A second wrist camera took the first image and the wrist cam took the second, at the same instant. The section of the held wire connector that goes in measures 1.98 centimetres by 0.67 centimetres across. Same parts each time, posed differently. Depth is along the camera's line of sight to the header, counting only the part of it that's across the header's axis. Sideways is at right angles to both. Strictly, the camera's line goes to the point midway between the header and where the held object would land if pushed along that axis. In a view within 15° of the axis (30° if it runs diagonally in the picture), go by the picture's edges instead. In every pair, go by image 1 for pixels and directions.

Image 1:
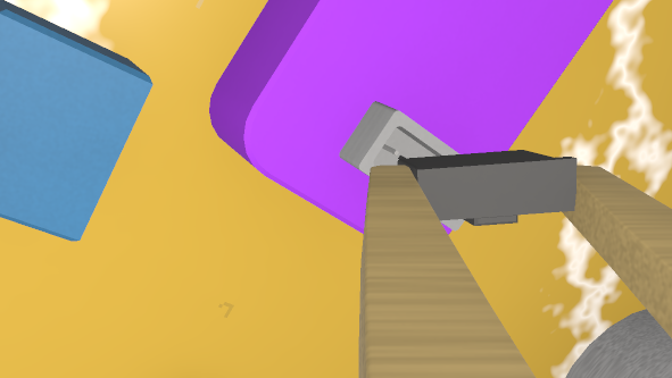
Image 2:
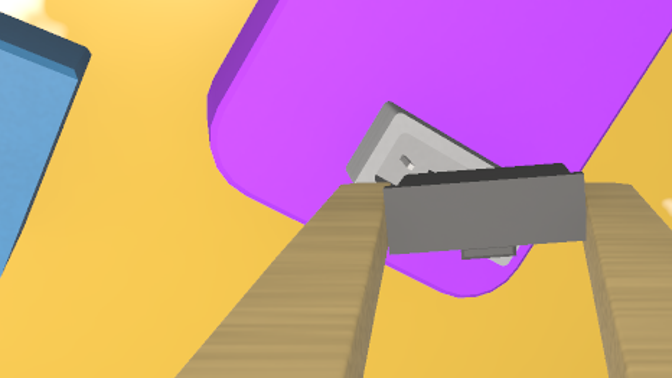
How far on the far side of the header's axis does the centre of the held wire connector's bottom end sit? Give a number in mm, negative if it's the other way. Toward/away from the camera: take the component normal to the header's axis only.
2
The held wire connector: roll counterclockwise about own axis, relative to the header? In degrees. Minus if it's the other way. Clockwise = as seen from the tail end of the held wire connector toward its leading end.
37
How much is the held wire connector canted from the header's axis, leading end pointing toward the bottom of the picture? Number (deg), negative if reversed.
1
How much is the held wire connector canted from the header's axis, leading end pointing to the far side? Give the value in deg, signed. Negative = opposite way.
20
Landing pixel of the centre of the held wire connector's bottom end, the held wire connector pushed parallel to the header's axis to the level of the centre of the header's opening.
[442, 166]

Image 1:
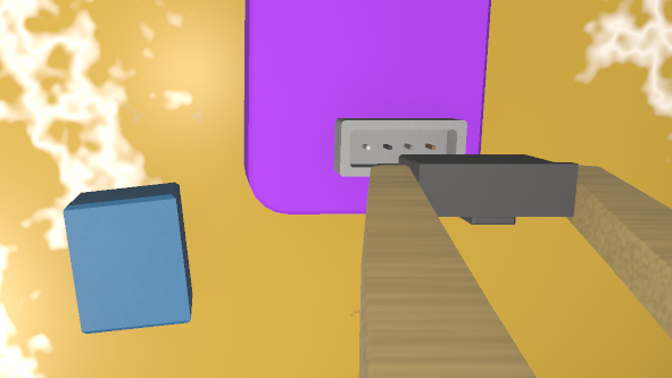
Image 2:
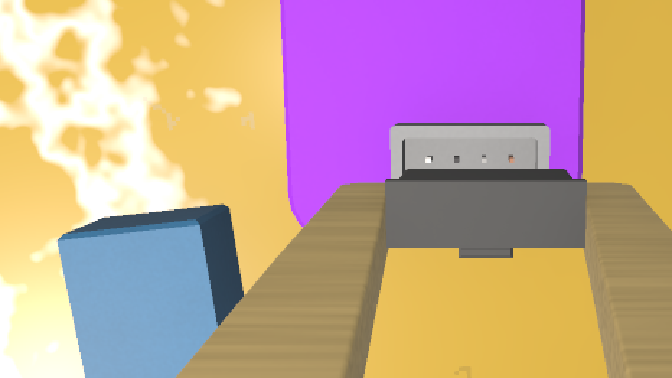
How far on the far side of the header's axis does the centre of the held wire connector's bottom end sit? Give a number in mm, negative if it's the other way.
2
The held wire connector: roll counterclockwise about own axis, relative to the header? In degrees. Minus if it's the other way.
0
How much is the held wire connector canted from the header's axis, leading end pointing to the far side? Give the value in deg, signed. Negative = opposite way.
1
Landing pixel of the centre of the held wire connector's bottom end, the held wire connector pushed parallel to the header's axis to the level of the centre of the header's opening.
[413, 155]
